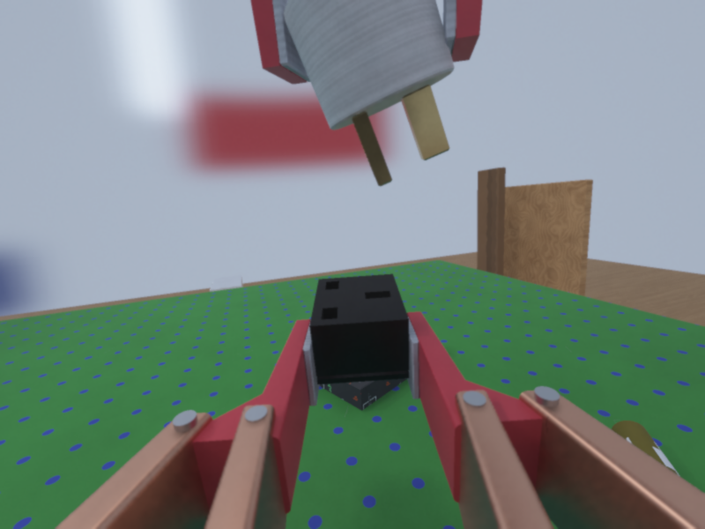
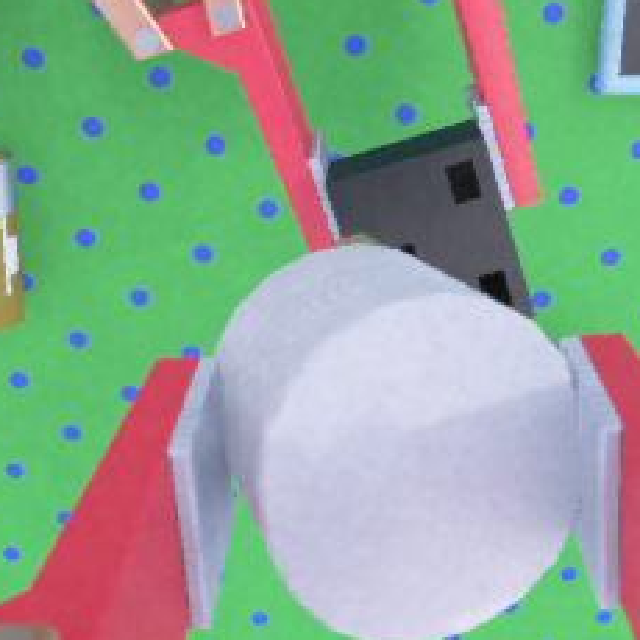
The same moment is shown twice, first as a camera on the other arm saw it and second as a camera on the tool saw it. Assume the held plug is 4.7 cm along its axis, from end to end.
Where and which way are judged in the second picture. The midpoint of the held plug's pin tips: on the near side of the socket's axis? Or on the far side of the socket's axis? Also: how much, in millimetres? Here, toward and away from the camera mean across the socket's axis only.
Far side, 2.0 mm
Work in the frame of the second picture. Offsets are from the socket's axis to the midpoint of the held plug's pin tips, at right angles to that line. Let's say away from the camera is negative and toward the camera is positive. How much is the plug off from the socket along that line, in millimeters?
-2.0 mm
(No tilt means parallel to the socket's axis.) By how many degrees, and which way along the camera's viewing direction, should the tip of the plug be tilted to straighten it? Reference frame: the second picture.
5° toward the camera
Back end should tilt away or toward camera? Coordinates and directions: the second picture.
away
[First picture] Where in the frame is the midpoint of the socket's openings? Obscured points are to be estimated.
(357, 296)
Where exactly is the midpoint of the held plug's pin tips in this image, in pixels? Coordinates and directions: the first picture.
(411, 165)
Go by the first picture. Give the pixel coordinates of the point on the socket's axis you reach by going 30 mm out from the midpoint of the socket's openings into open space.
(351, 214)
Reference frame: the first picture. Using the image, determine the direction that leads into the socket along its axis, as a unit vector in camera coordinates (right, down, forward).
[0.07, 0.93, 0.36]
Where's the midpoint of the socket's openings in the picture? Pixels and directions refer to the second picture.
(431, 251)
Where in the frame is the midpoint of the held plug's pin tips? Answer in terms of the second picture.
(312, 347)
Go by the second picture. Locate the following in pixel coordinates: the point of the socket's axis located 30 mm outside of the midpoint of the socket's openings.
(440, 303)
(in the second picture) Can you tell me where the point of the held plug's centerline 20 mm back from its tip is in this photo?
(353, 390)
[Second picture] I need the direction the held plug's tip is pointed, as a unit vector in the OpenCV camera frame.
[-0.30, -0.13, 0.94]
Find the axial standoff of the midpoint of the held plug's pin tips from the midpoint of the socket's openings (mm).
44.3 mm
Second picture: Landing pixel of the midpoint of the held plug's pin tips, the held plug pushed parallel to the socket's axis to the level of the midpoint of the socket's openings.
(328, 261)
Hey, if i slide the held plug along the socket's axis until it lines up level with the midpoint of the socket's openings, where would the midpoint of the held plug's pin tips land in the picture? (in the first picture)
(412, 297)
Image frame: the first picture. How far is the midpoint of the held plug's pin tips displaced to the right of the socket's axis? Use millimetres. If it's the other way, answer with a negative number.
19.5
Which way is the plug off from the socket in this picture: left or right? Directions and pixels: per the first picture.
right
